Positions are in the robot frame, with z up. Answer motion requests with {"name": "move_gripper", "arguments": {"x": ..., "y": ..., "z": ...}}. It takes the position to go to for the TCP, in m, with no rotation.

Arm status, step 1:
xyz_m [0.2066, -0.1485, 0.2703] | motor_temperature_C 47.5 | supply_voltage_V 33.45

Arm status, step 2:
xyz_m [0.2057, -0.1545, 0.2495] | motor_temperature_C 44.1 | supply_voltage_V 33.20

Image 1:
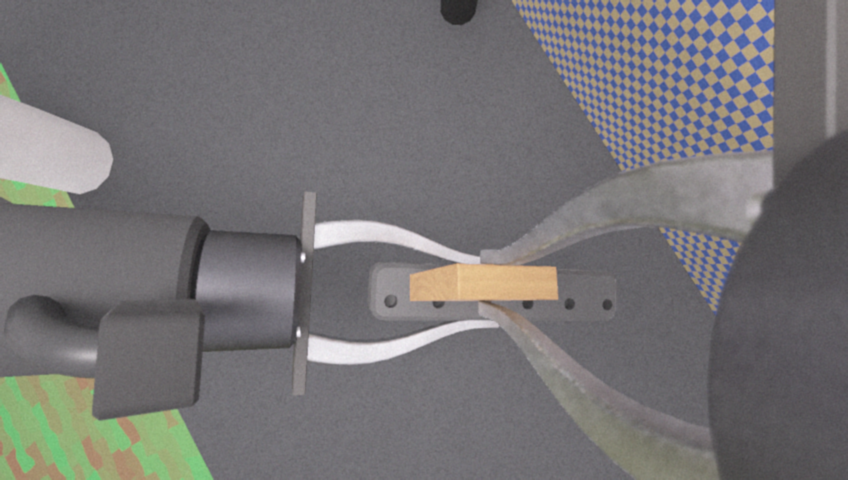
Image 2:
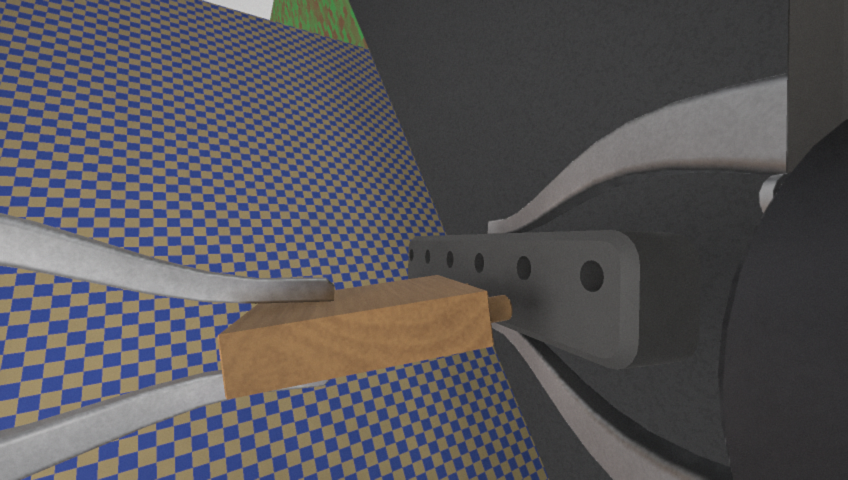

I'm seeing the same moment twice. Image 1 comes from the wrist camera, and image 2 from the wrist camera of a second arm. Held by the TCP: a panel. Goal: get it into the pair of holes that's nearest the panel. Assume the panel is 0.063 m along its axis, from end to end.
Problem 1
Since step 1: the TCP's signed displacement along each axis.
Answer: [-0.0009, -0.0060, -0.0208]
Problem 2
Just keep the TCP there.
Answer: {"name": "move_gripper", "arguments": {"x": 0.2057, "y": -0.1545, "z": 0.2495}}
